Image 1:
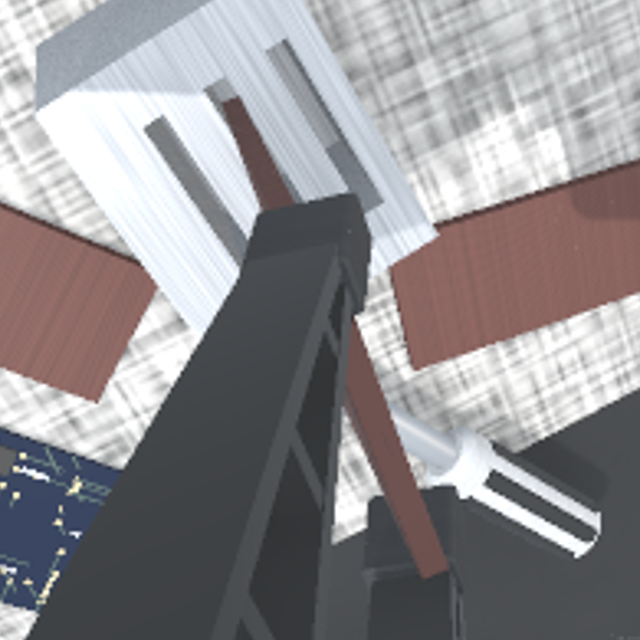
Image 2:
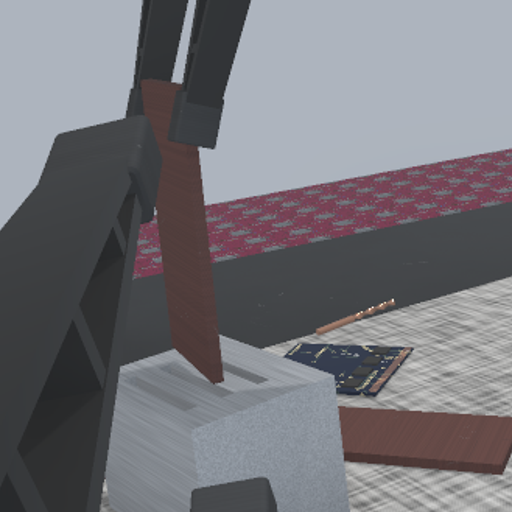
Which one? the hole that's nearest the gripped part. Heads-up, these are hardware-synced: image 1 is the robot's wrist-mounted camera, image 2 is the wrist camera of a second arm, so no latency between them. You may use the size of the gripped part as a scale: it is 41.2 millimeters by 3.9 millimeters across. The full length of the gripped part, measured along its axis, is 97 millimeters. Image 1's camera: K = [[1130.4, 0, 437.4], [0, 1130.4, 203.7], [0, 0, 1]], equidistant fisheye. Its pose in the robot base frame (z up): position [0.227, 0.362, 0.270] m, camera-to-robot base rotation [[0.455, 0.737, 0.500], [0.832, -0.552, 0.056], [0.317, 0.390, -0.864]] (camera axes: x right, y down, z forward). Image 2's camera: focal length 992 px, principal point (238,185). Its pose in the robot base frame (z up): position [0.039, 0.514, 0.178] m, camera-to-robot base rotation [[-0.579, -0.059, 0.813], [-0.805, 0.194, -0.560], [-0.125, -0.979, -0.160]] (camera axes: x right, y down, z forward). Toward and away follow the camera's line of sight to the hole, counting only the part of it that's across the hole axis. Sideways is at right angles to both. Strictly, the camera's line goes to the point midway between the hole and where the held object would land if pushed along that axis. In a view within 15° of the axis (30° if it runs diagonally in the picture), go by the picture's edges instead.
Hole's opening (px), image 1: (267,166)
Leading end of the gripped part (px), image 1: (264,191)
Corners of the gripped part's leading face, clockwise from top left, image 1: (220,102), (239,95), (305,274), (288,281)
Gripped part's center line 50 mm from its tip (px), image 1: (314,300)
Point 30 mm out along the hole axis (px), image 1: (298,227)
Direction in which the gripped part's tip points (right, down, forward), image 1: [-0.30, -0.35, 0.89]
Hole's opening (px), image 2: (194,380)
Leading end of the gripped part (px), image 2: (196,363)
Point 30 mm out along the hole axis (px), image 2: (182,295)
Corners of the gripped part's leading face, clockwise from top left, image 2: (172,347), (182,344), (224,381), (213,384)
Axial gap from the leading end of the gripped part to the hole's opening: 4.5 mm
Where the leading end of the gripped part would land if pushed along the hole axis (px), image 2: (198,375)
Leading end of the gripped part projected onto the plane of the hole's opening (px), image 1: (260,183)
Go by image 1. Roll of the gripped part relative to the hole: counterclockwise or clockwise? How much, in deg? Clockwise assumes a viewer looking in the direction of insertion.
Clockwise, 12°
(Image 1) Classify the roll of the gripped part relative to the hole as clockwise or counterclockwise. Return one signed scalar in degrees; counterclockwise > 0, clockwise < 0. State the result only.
-12
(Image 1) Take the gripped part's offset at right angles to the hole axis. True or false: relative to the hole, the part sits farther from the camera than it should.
True
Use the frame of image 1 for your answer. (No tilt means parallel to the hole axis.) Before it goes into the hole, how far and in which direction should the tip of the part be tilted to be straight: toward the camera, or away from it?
3° toward the camera
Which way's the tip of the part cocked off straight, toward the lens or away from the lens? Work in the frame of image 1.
Away
